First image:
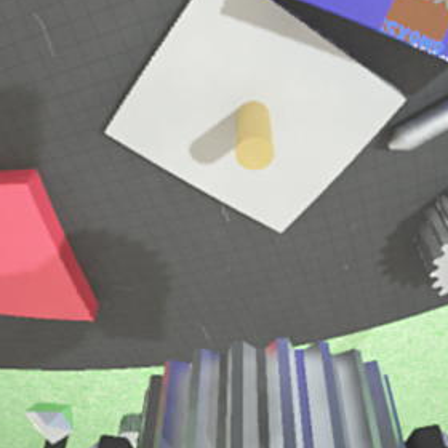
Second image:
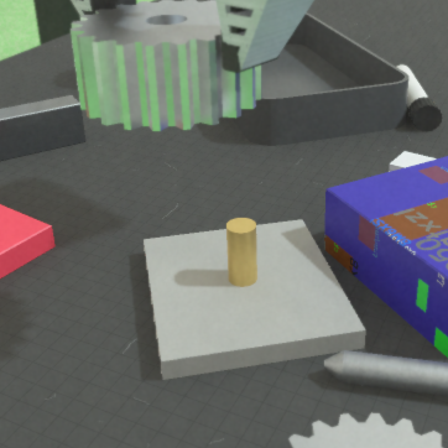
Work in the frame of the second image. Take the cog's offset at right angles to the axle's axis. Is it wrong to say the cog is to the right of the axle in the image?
Yes
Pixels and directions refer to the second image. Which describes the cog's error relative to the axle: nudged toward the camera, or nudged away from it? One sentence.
It's nudged toward the camera.
